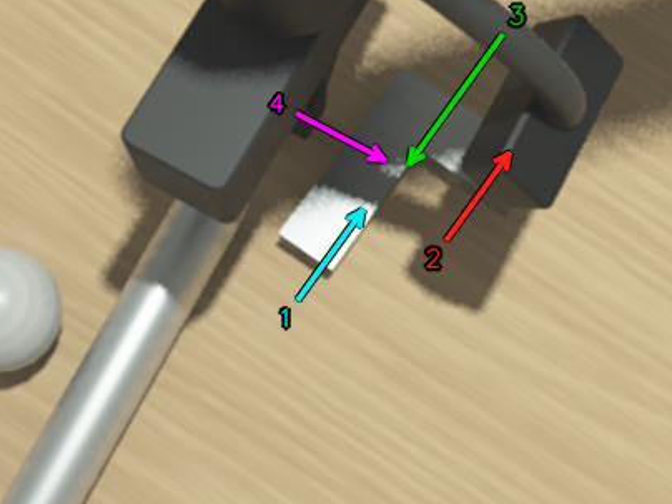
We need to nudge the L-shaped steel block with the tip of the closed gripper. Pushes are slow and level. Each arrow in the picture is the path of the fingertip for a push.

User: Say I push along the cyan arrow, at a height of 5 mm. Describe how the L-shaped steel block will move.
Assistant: It slides along with almost no turn.
